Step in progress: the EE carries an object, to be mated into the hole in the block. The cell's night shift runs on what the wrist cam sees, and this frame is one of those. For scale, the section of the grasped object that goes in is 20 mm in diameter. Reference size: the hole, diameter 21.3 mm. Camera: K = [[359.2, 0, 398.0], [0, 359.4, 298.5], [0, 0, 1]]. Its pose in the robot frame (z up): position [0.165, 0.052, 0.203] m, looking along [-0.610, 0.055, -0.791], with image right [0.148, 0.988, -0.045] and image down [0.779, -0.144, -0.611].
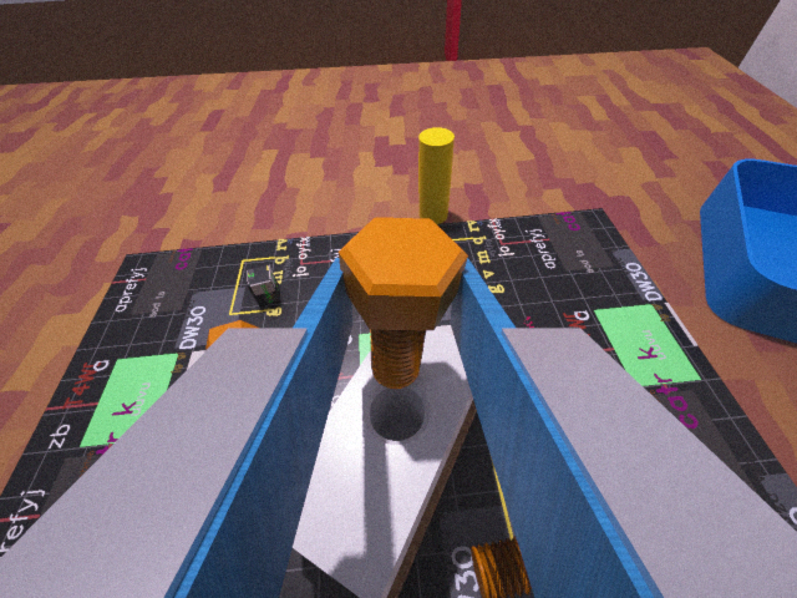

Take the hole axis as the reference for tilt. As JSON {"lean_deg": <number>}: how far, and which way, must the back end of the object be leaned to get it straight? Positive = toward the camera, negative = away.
{"lean_deg": 3}

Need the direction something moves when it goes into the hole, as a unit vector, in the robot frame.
[0.00, 0.00, -1.00]

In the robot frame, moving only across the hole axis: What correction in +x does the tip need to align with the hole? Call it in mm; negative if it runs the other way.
17.0

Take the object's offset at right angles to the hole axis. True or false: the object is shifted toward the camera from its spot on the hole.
False

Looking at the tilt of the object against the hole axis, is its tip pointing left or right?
Left

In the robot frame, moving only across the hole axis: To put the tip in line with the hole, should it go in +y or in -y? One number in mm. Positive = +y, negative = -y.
-1.9

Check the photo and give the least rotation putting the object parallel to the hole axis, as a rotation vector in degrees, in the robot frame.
[6, 3, 0]

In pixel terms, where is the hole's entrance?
(396, 410)

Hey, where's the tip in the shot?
(395, 368)

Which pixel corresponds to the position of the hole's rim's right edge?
(424, 406)

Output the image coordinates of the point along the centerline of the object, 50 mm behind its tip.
(401, 282)

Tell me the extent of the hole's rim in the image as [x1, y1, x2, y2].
[369, 384, 424, 439]

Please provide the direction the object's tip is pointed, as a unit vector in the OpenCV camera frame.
[-0.04, 0.66, 0.75]

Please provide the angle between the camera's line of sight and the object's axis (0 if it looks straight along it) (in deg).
30°

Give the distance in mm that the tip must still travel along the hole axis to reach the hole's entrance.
1.1 mm

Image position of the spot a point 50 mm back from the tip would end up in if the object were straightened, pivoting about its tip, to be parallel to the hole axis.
(386, 290)
